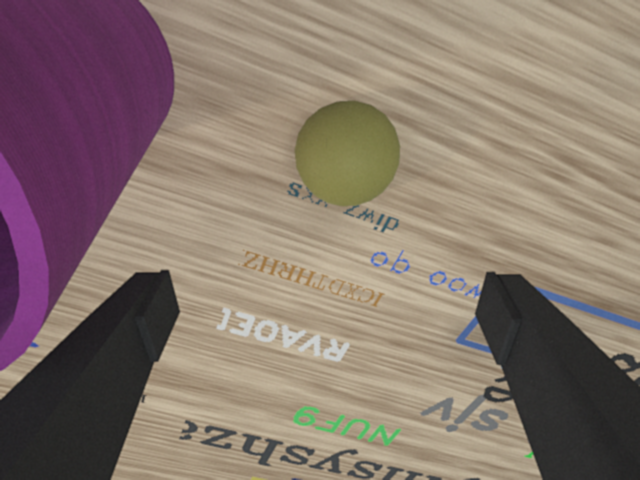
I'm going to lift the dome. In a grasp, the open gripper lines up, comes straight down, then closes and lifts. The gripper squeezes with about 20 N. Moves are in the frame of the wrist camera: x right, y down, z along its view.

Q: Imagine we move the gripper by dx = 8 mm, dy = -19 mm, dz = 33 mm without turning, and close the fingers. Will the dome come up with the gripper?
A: No.

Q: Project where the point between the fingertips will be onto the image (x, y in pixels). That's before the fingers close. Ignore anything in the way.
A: (350, 217)

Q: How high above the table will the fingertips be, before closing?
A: 11 mm

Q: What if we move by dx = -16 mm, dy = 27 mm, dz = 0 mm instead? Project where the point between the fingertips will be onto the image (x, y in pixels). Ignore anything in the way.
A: (258, 407)

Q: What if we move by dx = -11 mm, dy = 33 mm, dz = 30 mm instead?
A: (290, 386)

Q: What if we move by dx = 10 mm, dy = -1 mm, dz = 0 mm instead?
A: (371, 287)

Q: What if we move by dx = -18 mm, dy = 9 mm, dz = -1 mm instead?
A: (250, 329)
